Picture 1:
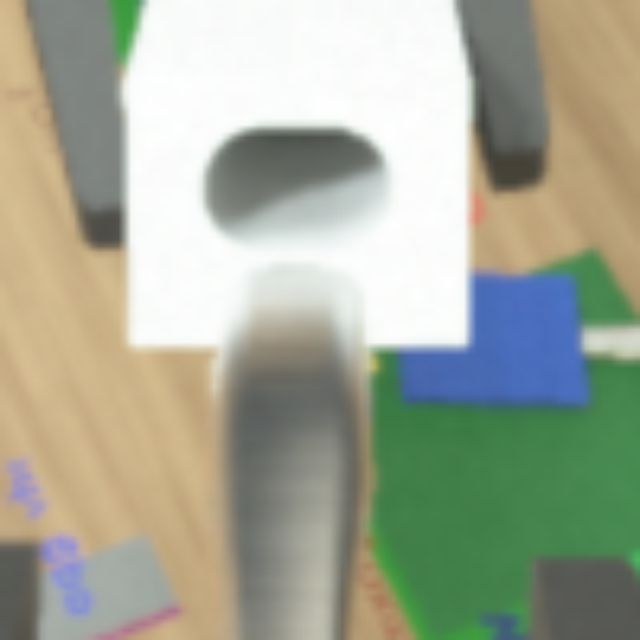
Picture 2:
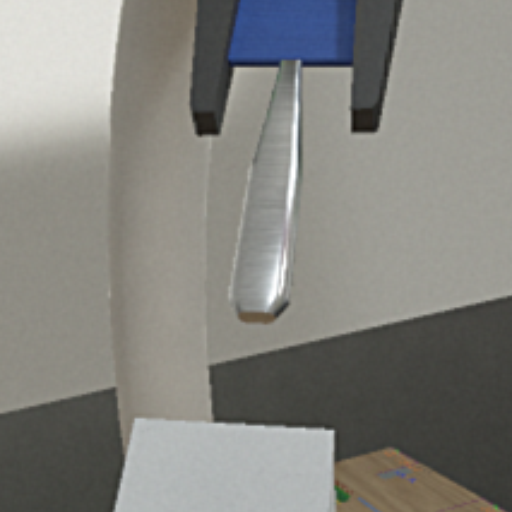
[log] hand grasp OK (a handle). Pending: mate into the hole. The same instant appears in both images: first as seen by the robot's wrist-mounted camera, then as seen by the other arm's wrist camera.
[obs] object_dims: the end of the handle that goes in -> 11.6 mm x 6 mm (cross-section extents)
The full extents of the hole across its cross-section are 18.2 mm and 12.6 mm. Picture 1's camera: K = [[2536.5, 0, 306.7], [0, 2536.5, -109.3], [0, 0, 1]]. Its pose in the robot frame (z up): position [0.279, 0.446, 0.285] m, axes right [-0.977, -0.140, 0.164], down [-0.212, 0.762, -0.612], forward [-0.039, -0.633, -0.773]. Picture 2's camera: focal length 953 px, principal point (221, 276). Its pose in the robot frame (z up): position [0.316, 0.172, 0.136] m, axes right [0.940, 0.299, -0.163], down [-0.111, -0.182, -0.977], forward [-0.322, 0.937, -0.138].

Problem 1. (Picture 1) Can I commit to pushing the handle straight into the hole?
Yes. It's lined up and straight, so push it straight in.

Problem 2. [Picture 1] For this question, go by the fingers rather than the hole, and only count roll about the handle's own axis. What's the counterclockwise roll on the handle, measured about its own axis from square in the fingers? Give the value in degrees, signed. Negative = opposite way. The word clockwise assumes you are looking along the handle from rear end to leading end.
2
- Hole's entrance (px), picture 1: (297, 188)
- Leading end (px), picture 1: (294, 283)
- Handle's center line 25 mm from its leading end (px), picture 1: (290, 406)
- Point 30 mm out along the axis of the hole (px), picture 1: (293, 305)
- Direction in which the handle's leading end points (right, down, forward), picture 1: [0.01, -0.21, 0.98]
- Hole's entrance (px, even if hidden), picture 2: (239, 457)
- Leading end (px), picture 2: (256, 317)
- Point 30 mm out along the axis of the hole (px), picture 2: (257, 317)
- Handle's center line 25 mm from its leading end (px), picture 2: (269, 220)
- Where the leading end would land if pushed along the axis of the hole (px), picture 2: (238, 453)
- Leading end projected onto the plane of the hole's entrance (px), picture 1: (297, 174)

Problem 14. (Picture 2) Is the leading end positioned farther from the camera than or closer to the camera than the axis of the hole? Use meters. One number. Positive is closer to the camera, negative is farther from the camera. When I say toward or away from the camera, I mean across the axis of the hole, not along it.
0.0014

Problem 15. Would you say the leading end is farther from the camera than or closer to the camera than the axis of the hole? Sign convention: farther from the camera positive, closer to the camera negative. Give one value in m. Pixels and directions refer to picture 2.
-0.0014
